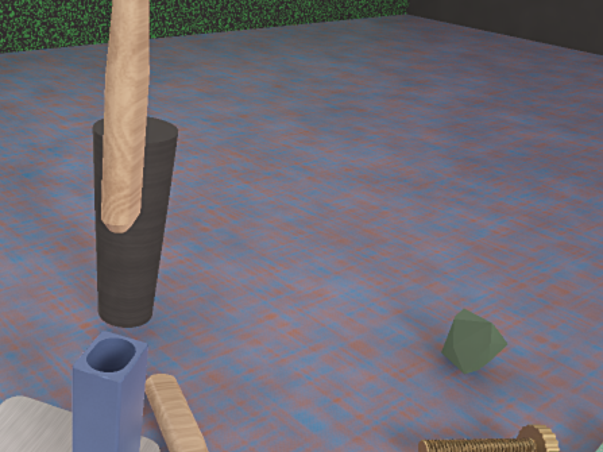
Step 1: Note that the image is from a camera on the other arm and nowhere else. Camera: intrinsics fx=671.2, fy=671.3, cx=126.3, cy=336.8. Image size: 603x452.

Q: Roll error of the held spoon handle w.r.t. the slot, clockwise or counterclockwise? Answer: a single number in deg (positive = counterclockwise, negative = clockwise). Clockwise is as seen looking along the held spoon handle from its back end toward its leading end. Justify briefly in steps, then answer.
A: Across its leading end, its midline runs from x=112, y=224 to x=128, y=228
Matched to the slot, that would run from x=112, y=224 to x=128, y=228
So it's rolled about 0°
=> 0
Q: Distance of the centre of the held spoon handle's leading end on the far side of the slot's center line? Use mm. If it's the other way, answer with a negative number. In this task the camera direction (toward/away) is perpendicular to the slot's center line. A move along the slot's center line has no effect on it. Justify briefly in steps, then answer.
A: Leading end at x=120, y=226, slot at x=111, y=354
Gap along the axis ≈ 48.9 mm
Pushed straight in, it lands at x=114, y=350
Its miss has a component of 3.8 px to the far side
Scale that way ≈ 1.66 px/mm
Offset = 3.8 / 1.66 = 2.3 mm
=> +2.3
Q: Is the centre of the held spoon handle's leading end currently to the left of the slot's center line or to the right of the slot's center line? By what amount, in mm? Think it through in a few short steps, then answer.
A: Leading end at x=120, y=226, slot at x=111, y=354
Gap along the axis ≈ 48.9 mm
Pushed straight in, it lands at x=114, y=350
Its miss has a component of 2.8 px right
Scale that way ≈ 2.8 px/mm
Offset = 2.8 / 2.8 = 1.0 mm
=> 1.0 mm right
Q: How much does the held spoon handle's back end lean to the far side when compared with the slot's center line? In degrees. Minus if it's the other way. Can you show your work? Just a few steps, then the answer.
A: If it were straight, the held spoon handle would be seen about 64° from end-on
It's seen about 64° from end-on
Its back end leans 64 - 64 = 0°
=> 0
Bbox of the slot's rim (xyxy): [86, 337, 135, 372]
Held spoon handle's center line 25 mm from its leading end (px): x=124, y=149
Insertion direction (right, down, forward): [-0.05, 0.82, 0.57]
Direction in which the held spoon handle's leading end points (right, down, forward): [-0.05, 0.82, 0.57]
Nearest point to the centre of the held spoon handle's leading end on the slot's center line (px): x=117, y=229
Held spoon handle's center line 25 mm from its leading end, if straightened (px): x=124, y=149
